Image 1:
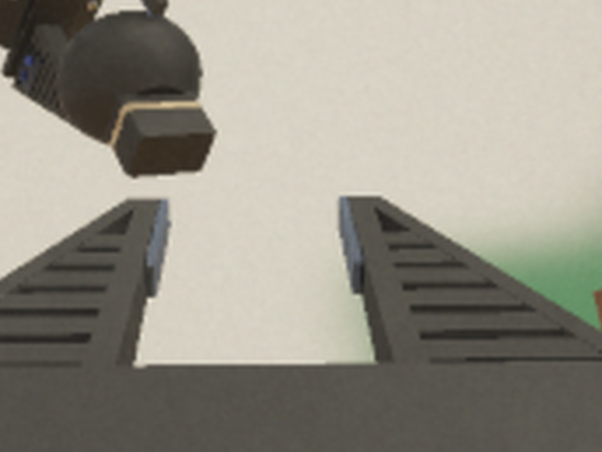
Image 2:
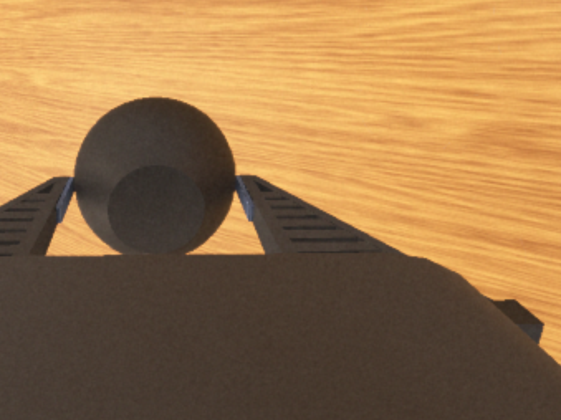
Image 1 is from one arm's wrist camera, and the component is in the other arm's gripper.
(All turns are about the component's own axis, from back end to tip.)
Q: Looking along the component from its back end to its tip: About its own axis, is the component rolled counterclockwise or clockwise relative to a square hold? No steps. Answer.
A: clockwise
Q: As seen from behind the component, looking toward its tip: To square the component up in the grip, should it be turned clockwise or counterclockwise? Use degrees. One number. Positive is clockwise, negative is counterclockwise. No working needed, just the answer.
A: -8
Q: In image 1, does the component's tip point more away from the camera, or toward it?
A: toward
